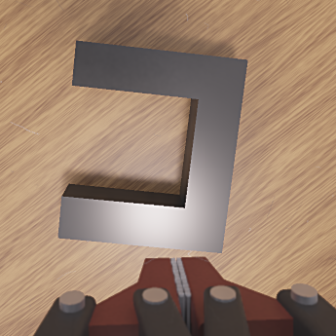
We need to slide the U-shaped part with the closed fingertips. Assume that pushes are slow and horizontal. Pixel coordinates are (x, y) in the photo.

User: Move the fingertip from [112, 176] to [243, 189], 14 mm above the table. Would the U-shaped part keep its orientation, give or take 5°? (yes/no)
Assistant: no
